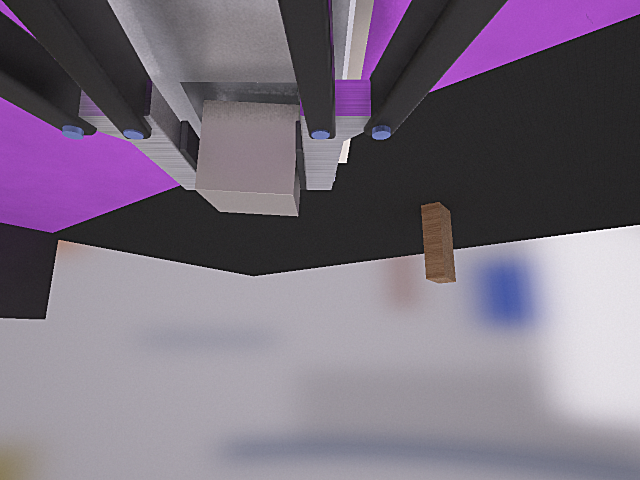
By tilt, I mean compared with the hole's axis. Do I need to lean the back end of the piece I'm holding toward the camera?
Yes.
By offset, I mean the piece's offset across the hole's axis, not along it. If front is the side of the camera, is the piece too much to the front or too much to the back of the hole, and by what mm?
Too much to the front, 2.5 mm.
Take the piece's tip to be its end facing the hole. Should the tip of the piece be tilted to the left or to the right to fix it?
The tip should be tilted to the left.
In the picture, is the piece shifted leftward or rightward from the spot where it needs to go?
It's shifted rightward.
